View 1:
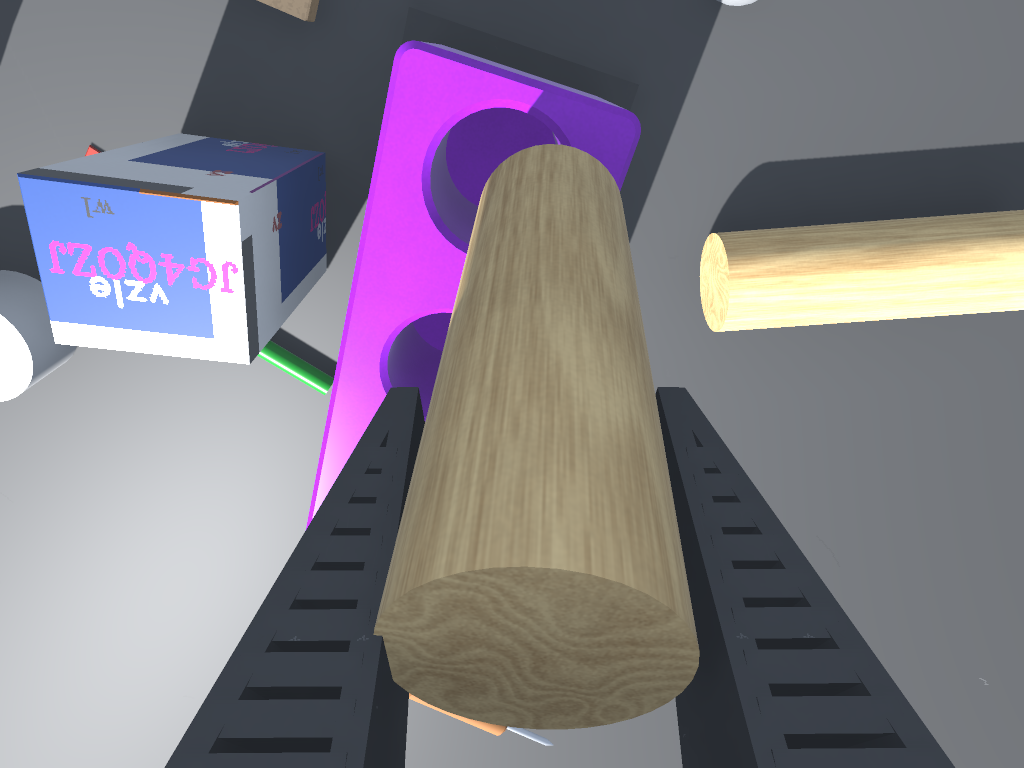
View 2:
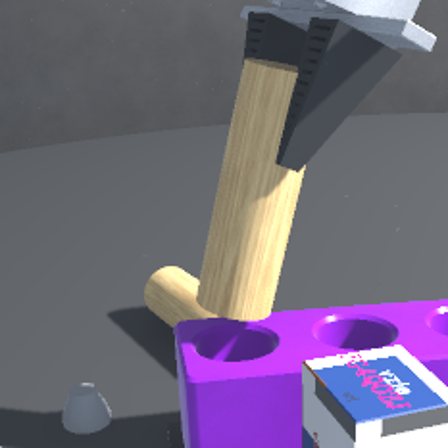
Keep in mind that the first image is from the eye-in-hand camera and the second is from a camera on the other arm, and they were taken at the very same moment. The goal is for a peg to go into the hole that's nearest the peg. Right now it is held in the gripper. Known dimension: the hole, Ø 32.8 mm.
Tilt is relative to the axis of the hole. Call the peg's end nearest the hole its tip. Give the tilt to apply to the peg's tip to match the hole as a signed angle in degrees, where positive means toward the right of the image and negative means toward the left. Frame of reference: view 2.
+13°
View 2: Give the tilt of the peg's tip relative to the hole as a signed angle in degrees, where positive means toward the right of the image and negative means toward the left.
-13°
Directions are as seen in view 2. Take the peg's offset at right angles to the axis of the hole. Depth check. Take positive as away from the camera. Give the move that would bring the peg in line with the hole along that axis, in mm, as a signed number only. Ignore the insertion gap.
-11.9
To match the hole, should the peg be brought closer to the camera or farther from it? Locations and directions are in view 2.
Closer
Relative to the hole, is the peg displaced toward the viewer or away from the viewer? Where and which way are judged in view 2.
Away from the viewer
